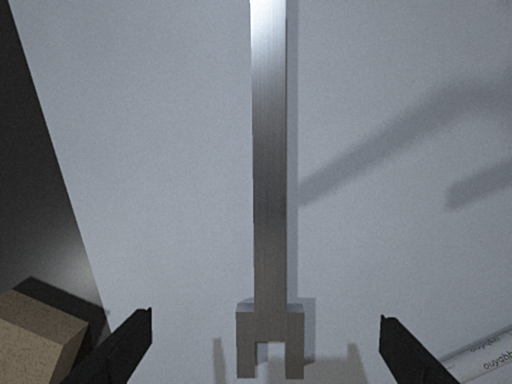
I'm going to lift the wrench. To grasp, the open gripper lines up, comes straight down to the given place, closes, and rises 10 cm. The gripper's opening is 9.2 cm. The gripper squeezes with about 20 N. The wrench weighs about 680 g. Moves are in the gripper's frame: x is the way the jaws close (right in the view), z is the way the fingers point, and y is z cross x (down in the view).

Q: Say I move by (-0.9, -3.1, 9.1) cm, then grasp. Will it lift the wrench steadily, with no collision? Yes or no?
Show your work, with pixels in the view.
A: Open fingertips: (189, 212) and (319, 215)
Their height above the table: 0.6 cm
Way in: clear.
The fingers overlap it by 0.7 cm from their tips.
Width at the pads: 2.2 cm
Once gripped, the pads press on it head-on.
Weight: about 680 g
Center of mass: (269, 213), 0.1 cm horizontally from the middle of where it's gripped
The pads can hold that.
Answer: Yes

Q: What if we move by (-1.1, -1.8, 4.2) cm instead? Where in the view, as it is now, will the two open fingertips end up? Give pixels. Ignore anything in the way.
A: (162, 250) and (330, 255)

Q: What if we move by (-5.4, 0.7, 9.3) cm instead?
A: (130, 261) and (254, 265)

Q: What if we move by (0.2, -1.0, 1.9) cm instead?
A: (172, 281) and (368, 287)
